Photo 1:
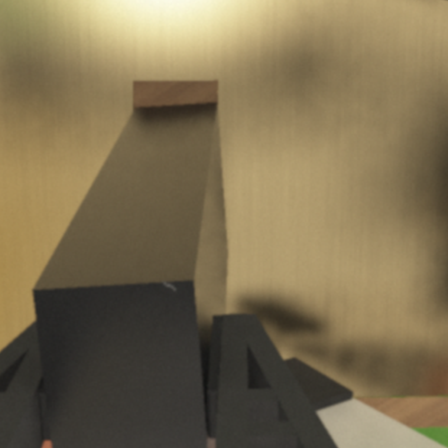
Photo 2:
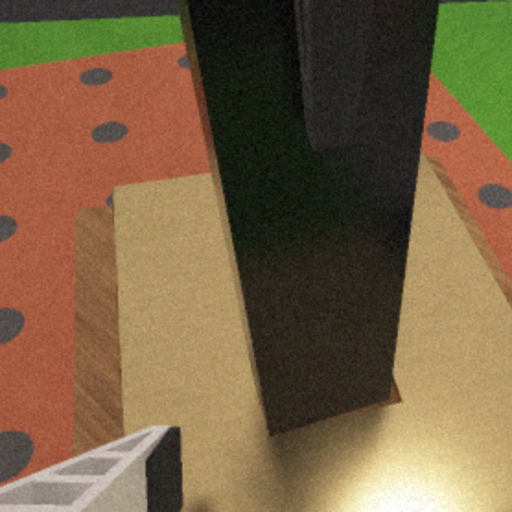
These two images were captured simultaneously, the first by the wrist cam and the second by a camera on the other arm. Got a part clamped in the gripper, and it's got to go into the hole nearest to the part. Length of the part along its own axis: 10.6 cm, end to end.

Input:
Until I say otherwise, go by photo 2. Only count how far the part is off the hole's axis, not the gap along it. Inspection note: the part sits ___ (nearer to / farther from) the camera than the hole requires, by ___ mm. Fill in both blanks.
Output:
Nearer to, 2.2 mm
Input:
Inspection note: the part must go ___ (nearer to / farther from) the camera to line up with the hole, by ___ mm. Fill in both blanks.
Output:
Farther from, 2.2 mm
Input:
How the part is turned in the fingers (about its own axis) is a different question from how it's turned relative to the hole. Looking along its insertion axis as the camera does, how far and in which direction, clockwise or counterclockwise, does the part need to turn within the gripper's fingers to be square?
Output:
It needs to turn 3° clockwise in the fingers.
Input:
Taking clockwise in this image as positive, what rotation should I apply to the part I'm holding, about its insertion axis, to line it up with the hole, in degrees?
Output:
+4°
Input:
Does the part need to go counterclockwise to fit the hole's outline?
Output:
No
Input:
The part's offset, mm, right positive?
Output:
-3.5 mm
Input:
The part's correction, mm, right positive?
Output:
3.5 mm
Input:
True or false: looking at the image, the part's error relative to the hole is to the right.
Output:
False
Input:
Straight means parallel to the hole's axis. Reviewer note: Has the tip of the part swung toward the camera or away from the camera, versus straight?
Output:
The tip has swung 2° toward the camera.
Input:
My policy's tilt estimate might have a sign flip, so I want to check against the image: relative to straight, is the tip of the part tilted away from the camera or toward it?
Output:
The tip is tilted toward the camera.
